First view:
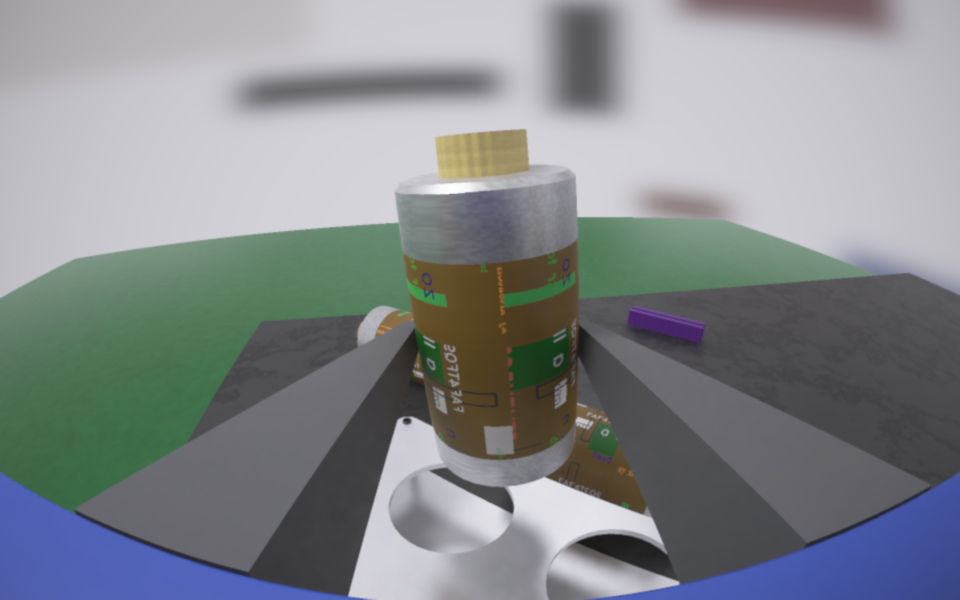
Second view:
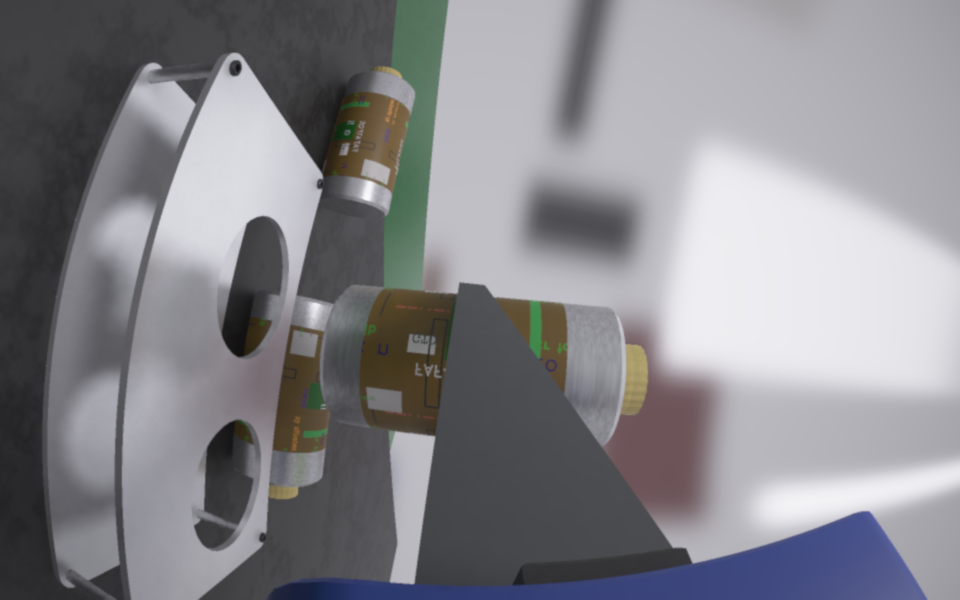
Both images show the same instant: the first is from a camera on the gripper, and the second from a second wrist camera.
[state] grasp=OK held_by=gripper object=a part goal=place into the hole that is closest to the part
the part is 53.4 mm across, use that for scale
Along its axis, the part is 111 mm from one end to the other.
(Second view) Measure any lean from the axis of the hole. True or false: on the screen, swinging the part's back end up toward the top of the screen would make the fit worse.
True
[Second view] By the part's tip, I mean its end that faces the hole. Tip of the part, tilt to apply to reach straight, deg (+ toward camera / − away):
4°
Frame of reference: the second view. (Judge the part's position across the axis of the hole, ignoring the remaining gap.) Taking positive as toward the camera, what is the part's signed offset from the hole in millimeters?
-13 mm
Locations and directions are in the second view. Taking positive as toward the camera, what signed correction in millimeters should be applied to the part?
+13 mm
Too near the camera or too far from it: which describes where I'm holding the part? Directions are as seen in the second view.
Too far from it.
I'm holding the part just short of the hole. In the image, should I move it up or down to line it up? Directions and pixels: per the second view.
up
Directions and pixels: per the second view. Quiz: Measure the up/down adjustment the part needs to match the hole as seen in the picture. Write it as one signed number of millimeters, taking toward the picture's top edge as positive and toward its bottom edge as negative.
+18 mm
